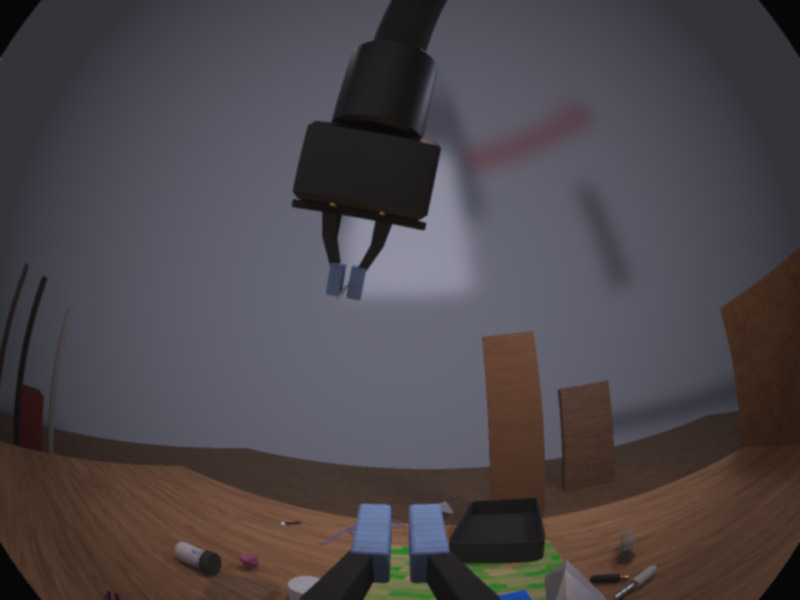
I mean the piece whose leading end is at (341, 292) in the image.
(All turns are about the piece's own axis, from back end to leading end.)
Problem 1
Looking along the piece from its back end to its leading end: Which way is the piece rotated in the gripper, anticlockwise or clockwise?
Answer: anticlockwise

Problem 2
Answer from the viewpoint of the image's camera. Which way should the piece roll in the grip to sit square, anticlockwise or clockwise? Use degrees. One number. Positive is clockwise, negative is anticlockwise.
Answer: -23
